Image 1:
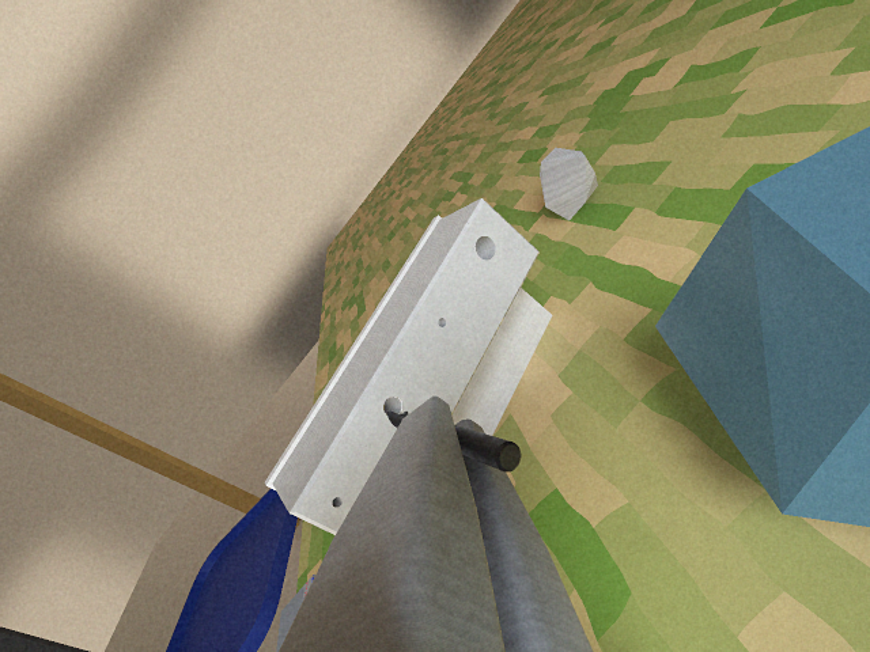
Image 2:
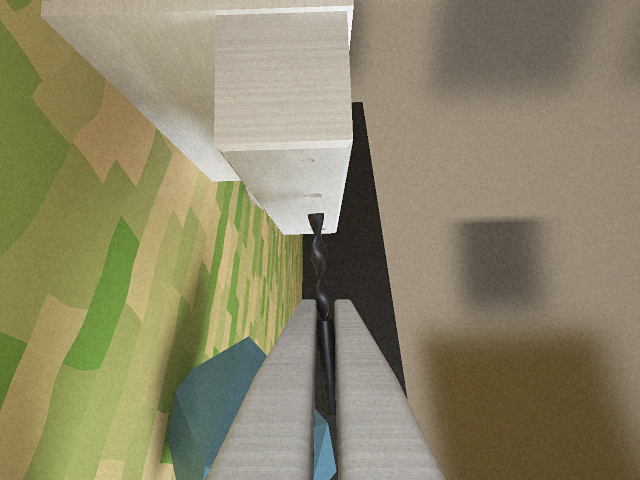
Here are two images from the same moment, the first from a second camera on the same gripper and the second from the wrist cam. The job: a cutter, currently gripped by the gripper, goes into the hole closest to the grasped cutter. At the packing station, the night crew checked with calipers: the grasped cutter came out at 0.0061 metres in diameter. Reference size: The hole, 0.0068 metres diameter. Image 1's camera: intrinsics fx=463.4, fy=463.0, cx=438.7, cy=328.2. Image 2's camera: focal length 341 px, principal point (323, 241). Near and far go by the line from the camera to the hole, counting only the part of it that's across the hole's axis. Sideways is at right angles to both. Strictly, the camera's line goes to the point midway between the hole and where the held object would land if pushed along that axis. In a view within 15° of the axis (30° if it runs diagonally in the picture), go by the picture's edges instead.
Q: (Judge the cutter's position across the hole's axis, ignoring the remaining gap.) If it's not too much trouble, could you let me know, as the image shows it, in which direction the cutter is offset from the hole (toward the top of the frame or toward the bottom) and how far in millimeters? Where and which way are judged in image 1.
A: Toward the bottom of the frame, 3.2 mm
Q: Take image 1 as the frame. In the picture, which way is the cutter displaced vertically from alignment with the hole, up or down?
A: Down
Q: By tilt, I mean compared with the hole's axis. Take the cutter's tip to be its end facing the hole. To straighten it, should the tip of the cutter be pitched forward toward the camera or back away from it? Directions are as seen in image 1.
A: The tip should be pitched forward toward the camera.
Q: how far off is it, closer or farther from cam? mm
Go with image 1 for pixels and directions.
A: closer, 1.8 mm
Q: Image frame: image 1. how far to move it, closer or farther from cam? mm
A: farther, 1.8 mm
